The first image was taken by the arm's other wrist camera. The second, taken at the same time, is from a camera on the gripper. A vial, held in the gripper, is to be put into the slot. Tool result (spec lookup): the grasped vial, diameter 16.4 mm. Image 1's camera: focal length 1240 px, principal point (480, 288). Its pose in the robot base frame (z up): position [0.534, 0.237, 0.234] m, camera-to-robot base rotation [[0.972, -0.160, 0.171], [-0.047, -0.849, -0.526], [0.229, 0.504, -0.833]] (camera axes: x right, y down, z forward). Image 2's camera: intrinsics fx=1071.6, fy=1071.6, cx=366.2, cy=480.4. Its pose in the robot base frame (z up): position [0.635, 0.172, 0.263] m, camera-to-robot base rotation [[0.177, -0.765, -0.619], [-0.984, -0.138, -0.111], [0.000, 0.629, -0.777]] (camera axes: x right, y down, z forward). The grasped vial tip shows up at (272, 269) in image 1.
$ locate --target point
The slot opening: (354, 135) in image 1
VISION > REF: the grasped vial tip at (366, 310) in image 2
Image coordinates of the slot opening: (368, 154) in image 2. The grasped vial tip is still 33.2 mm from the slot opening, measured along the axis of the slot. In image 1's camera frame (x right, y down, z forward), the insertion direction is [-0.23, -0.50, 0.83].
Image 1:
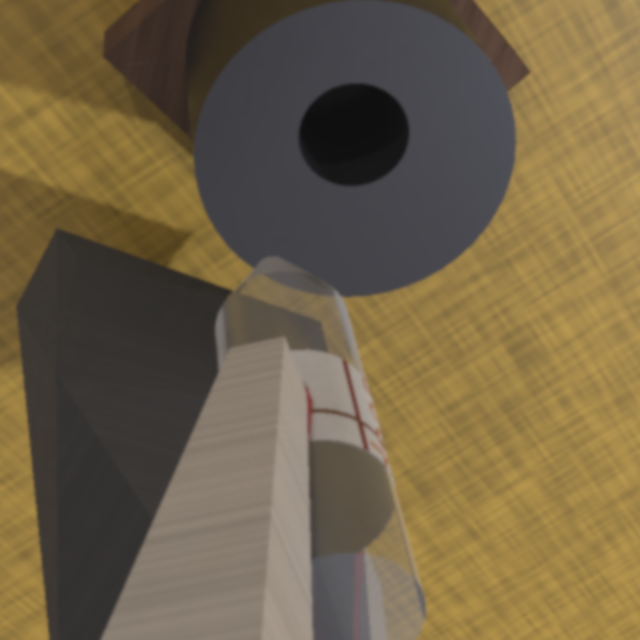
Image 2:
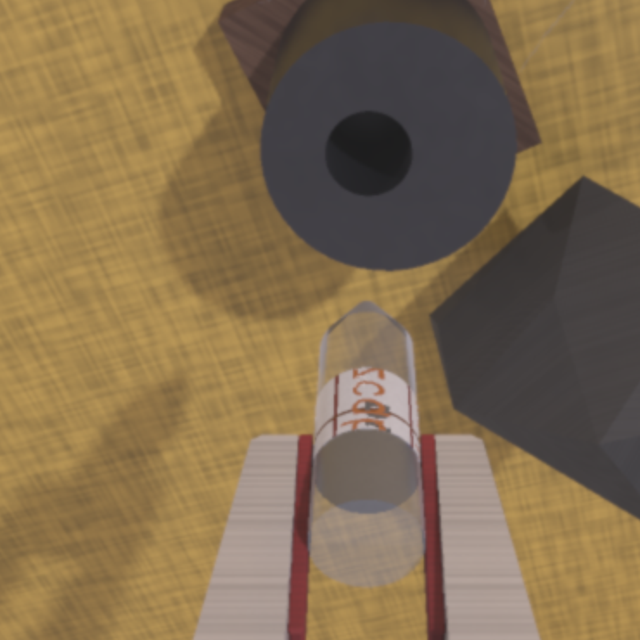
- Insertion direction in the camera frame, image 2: [0.00, -0.63, 0.78]
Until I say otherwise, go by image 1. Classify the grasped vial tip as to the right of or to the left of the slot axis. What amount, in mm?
16 mm left
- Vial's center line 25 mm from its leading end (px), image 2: (366, 385)
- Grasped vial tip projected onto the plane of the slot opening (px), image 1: (253, 164)
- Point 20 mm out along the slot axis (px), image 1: (374, 191)
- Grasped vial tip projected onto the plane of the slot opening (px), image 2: (366, 230)
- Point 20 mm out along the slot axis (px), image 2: (368, 196)
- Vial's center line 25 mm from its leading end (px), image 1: (291, 375)
